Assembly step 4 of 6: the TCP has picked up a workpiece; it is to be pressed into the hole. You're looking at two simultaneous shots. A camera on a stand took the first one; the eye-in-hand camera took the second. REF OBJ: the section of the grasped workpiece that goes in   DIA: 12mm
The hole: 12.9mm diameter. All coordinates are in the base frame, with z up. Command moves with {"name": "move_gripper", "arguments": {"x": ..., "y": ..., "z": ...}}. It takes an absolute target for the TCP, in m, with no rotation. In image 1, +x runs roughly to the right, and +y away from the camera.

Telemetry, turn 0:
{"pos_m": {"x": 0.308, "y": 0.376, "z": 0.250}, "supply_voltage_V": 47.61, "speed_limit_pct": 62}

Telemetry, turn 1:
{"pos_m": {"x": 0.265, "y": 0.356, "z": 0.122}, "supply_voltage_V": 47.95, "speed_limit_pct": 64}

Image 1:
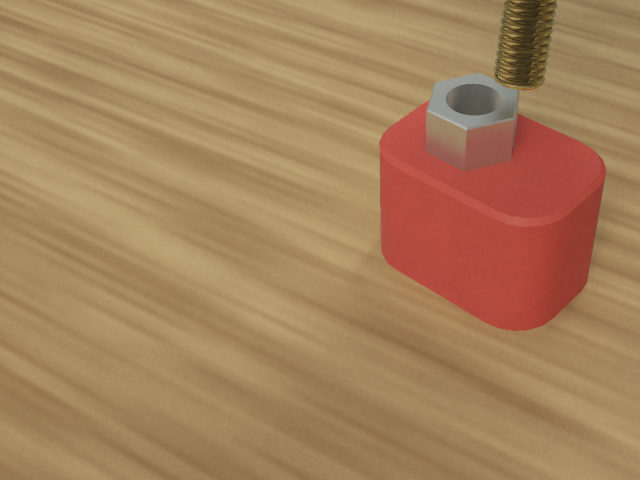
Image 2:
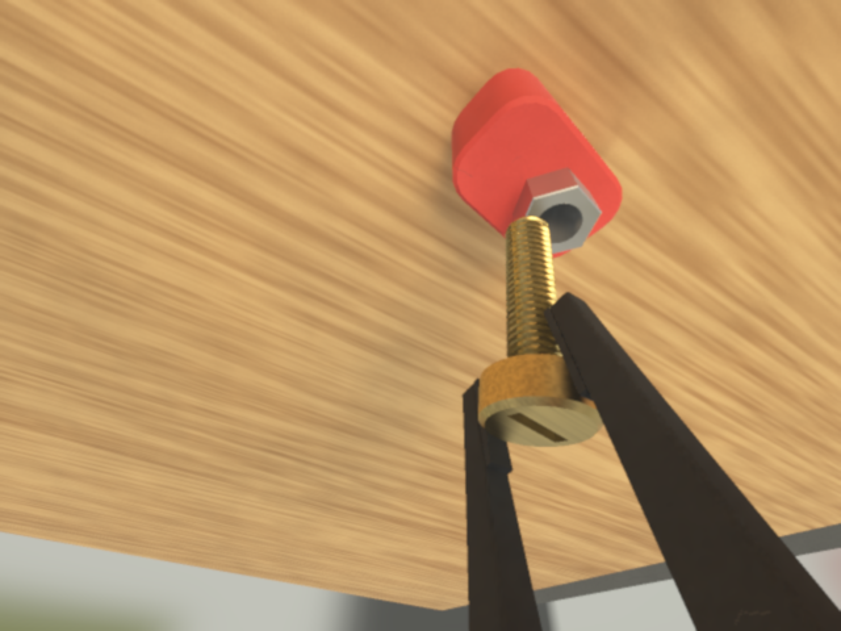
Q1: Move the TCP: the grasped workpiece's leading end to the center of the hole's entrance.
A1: {"name": "move_gripper", "arguments": {"x": 0.255, "y": 0.356, "z": 0.117}}
